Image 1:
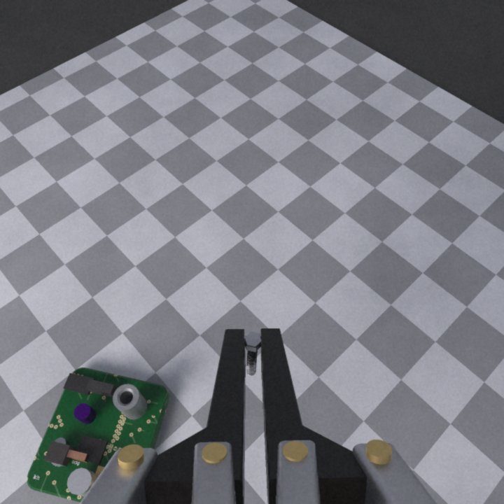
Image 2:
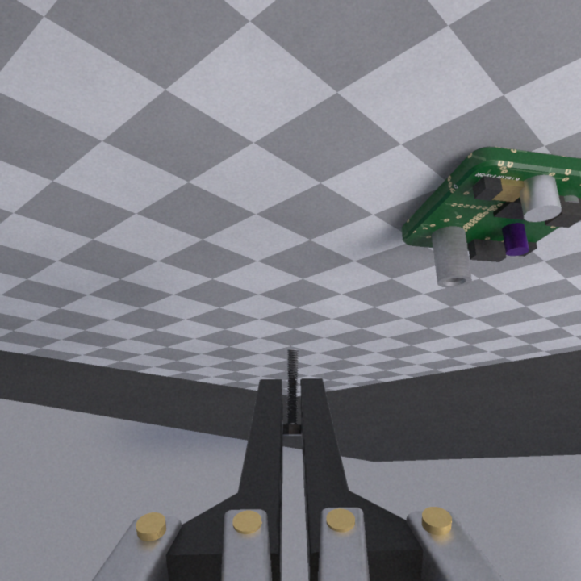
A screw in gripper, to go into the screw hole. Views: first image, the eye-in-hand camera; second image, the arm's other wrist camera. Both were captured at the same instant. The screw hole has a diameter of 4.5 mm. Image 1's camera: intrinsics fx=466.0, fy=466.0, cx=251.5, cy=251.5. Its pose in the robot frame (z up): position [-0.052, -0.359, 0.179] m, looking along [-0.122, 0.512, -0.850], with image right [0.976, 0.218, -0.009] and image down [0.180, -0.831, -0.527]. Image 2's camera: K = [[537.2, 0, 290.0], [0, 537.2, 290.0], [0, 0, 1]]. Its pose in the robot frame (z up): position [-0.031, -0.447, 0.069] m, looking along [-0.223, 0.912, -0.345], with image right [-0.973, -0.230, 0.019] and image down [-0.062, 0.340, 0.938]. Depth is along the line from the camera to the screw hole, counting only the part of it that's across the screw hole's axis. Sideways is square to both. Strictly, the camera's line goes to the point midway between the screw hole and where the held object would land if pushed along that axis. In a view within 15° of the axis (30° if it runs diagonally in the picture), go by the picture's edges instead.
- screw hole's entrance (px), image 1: (125, 396)
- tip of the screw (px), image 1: (251, 371)
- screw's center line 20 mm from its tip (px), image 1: (252, 341)
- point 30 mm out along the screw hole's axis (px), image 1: (100, 369)
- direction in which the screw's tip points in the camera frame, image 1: [-0.02, 0.62, 0.78]
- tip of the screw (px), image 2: (293, 349)
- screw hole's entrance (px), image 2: (454, 281)
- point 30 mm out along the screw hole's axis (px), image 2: (469, 396)
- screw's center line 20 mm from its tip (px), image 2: (291, 430)
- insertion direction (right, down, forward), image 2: [-0.02, -0.94, 0.35]
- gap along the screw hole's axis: 17 mm
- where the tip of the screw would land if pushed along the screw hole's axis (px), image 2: (291, 288)
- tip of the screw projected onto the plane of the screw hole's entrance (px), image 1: (251, 386)
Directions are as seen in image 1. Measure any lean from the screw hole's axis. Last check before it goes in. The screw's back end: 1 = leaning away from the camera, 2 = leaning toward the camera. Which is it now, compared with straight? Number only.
1
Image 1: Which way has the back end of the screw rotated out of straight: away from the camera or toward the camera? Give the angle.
Away from the camera, 5°
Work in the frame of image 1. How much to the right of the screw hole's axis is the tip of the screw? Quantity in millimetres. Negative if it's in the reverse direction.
39
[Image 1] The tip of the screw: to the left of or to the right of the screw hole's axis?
right
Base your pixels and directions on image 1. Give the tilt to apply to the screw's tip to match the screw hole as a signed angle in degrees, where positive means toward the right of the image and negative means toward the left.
+5°
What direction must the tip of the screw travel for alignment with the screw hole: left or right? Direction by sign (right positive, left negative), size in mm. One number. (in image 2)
43
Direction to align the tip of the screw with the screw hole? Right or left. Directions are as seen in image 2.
right
